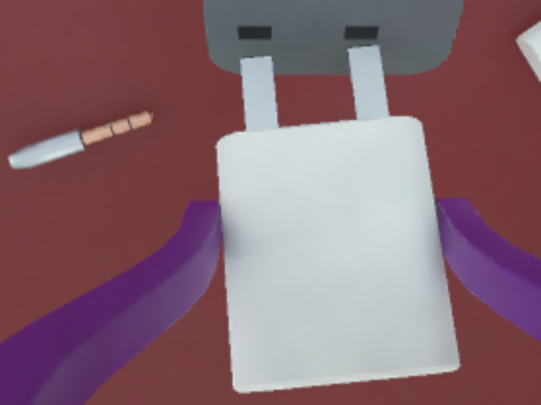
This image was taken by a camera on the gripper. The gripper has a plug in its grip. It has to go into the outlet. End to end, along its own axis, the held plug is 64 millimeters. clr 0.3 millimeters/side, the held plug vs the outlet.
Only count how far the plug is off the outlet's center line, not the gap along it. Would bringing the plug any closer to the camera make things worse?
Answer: No
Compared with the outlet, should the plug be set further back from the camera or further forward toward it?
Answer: Further forward
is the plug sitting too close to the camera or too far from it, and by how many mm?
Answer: too far from the camera, 2.2 mm
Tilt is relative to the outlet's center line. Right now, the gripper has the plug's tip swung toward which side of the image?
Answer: Left
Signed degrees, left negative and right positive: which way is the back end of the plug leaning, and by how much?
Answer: +4°
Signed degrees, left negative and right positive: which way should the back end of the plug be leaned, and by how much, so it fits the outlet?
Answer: -4°
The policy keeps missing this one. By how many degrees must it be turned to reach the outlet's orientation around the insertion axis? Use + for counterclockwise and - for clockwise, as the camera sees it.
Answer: -3°
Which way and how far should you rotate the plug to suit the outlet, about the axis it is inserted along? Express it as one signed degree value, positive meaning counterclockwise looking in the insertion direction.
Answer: -3°
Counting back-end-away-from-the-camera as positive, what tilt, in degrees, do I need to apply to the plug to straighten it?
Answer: -12 degrees
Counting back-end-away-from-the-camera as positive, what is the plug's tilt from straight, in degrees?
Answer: 12 degrees
